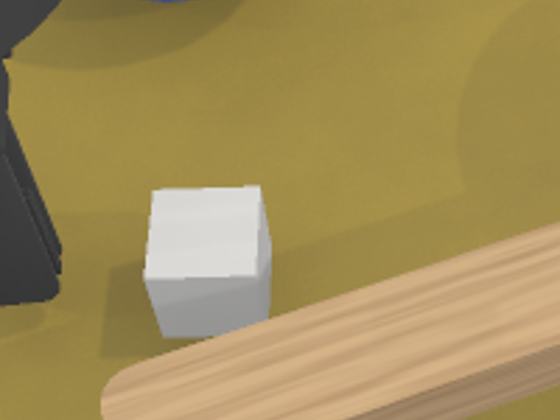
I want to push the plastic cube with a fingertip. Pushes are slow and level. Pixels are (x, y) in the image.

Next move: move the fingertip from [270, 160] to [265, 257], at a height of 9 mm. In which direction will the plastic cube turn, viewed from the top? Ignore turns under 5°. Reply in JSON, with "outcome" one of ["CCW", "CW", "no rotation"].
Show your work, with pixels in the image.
In the image, it goes mostly down.
The center of mass is at [211, 263]. Projected to the push's height, it's at [212, 268].
The push's line passes right of the center of mass.
Pushing down, right of the center of mass, turns it clockwise.
Answer: {"outcome": "CW"}
